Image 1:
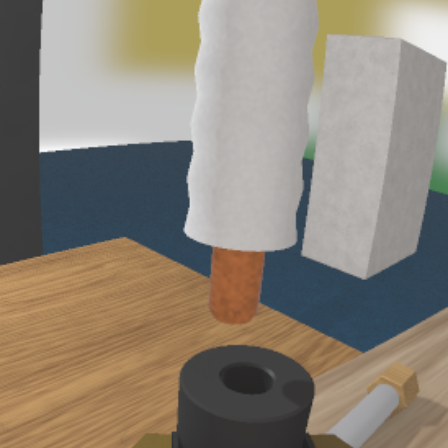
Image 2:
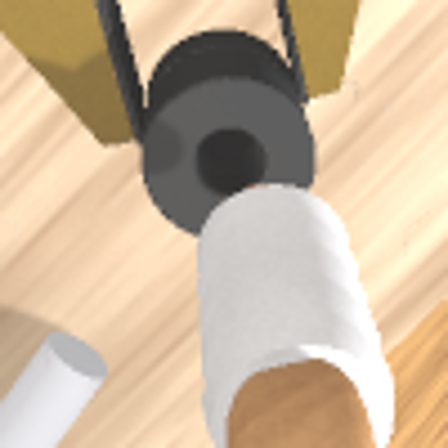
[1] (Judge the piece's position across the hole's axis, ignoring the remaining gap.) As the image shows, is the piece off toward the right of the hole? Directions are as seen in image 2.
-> Yes
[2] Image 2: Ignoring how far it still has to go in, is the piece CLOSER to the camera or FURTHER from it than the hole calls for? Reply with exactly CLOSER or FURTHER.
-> FURTHER
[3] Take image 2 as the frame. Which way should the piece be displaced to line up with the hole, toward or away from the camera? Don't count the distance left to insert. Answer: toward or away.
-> toward
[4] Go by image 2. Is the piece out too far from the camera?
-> Yes
